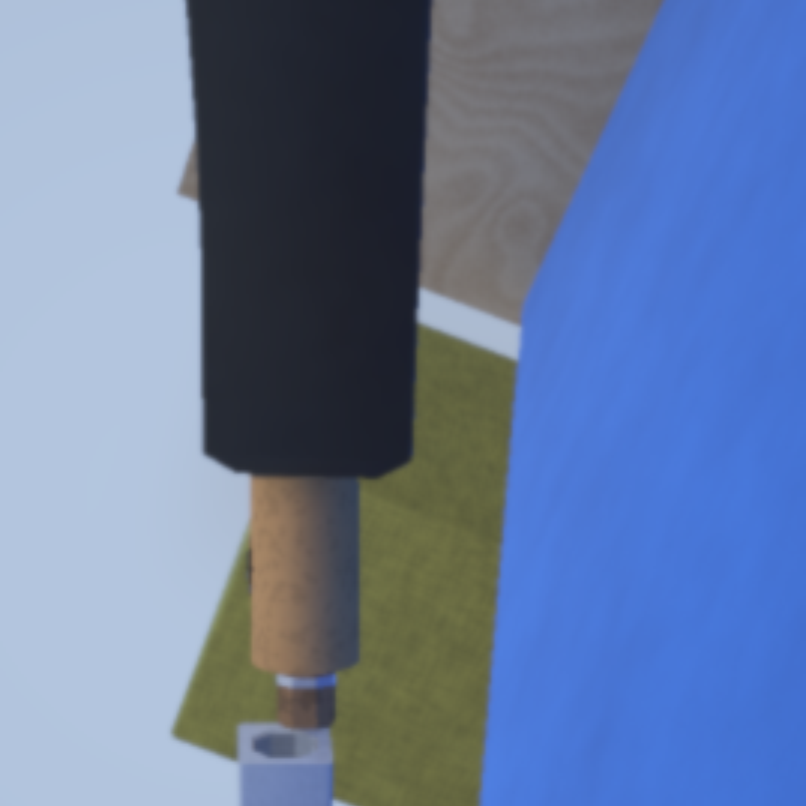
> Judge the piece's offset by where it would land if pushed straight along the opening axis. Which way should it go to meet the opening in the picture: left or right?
Left

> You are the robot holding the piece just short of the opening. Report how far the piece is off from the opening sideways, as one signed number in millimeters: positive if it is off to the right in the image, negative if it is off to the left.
+2.1 mm

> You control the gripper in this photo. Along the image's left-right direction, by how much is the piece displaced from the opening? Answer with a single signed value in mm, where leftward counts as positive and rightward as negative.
-2.1 mm

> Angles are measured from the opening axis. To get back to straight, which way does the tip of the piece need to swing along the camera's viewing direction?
Away from the camera

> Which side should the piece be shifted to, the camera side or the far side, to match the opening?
The camera side, 1.6 mm.
